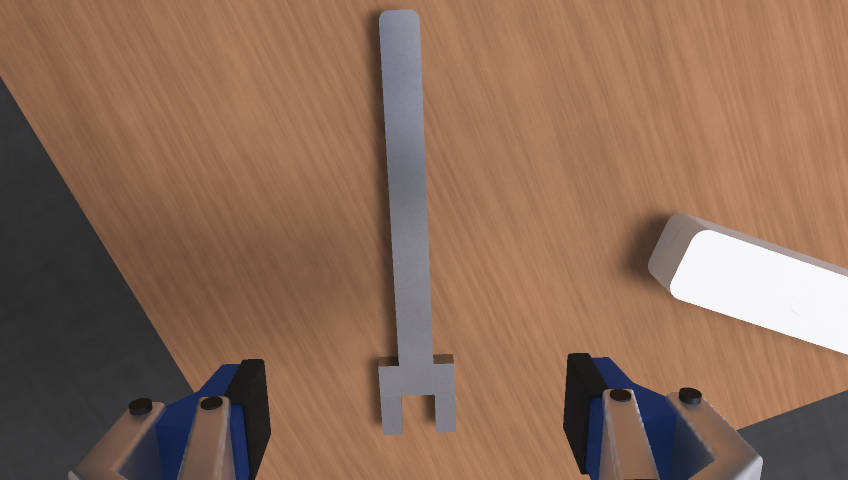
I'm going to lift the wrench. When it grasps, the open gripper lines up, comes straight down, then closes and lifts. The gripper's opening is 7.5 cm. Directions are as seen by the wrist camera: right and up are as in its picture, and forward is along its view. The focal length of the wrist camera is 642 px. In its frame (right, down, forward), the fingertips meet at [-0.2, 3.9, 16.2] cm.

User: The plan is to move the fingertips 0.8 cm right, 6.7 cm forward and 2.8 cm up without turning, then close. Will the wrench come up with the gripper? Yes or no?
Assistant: No

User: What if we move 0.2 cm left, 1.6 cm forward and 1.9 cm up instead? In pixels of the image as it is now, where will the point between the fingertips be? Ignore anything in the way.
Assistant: [412, 312]
